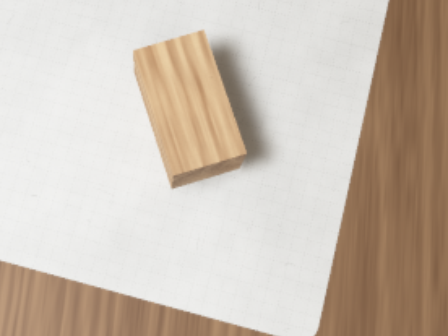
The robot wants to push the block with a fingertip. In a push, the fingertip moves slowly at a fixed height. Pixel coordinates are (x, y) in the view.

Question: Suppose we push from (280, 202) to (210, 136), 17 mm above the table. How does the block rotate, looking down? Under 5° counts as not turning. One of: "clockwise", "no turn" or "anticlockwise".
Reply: no turn
